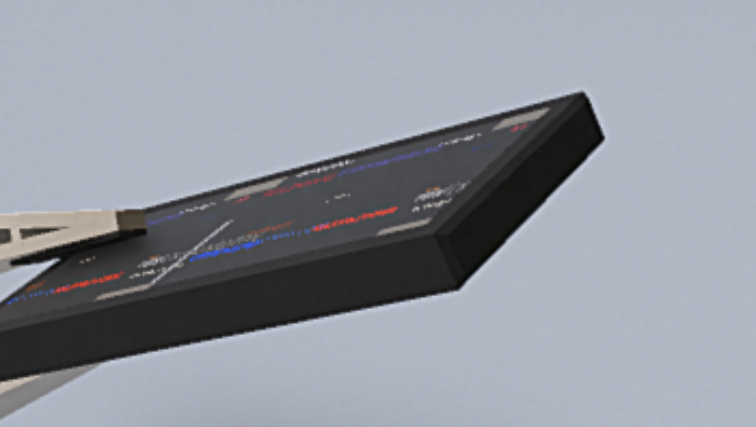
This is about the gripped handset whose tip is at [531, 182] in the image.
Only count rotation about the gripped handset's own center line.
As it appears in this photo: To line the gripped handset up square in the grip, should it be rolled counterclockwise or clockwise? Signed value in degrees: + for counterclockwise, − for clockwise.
-24
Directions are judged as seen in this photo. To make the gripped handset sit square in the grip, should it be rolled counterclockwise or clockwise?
clockwise
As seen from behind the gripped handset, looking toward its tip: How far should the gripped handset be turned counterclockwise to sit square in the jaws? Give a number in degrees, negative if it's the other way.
+24
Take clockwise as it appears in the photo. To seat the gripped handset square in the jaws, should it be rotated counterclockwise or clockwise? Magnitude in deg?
24° clockwise
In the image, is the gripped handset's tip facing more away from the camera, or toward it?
toward
